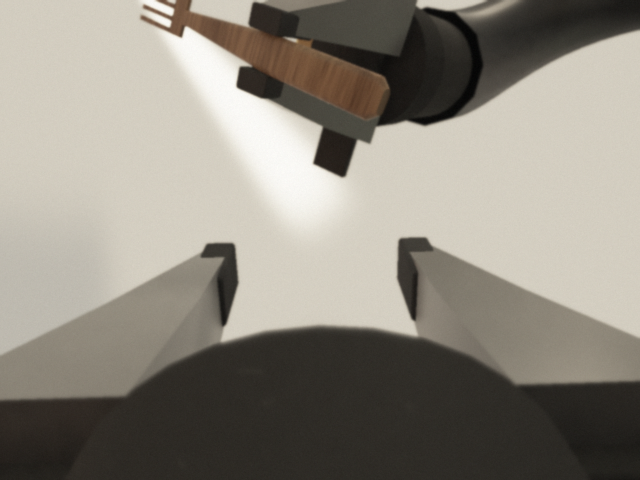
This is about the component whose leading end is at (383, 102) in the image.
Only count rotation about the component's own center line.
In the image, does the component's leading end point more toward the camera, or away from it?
Toward
